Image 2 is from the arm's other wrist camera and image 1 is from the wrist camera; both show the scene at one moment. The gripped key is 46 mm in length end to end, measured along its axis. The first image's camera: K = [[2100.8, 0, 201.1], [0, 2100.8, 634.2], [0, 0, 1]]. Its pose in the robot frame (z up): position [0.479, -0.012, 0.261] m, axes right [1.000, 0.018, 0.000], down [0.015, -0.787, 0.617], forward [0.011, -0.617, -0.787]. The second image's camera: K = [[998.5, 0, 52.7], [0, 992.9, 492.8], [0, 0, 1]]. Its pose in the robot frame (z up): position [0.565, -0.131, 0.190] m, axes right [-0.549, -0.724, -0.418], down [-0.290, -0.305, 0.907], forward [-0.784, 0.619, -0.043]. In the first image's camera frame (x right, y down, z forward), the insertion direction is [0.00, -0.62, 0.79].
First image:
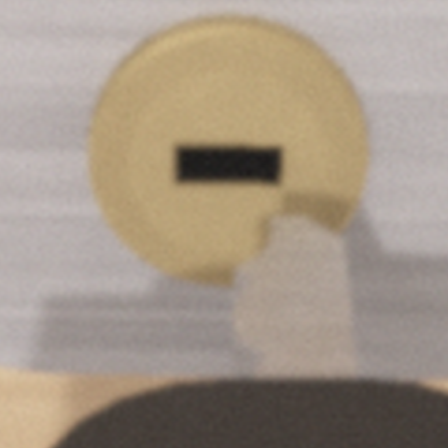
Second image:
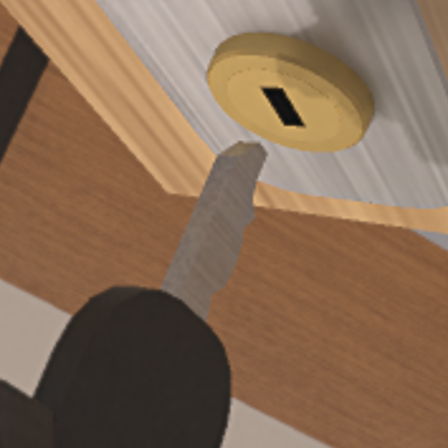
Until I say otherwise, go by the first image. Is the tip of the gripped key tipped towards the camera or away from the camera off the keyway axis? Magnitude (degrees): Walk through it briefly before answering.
If it were straight, the gripped key would be seen about 27° from end-on
It's seen about 29° from end-on
Its tail end leans 29 - 27 = 2° away from the camera, so its tip points towards the camera
Final answer: Towards, 2 degrees
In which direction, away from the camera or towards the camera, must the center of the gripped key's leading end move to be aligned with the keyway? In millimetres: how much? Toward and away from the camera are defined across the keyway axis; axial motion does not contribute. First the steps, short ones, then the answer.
The first image: tip at [286, 234], keyway at [228, 164]
The second image: tip at [253, 147], keyway at [283, 106]
Let g be the gap along the axis, d the offset away from the first image's camera, and s the offset to the right in the first image
s ≈ 3.5 mm
In the first image it looks 4.3 mm out along the axis: 0.43 g + 0.9 d - 0.03 s = 4.3
In the second image it looks 4.6 mm out along the axis: 0.89 g - 0.29 d - 0.34 s = 4.6
Solving: g = 7.0 mm, d = 1.5 mm
Final answer: Towards, 1.5 mm
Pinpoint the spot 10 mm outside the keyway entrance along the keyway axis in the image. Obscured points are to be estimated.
[229, 238]
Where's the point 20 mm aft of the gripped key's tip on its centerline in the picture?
[295, 419]
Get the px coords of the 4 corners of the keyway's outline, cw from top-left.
[173, 142], [284, 144], [282, 185], [172, 183]
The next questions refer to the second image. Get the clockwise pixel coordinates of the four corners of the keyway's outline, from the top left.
[259, 85], [282, 87], [306, 126], [284, 125]
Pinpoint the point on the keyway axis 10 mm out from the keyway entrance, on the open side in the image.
[244, 191]
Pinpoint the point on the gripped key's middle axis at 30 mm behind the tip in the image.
[139, 416]
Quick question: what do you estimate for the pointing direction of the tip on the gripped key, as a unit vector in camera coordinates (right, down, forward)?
[0.39, -0.92, 0.06]
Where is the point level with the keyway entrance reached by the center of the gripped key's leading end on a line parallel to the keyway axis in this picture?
[281, 86]
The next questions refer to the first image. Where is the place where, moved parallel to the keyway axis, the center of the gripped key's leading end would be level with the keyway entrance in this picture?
[283, 183]
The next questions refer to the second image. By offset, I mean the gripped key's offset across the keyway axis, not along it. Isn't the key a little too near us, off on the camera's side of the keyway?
Yes
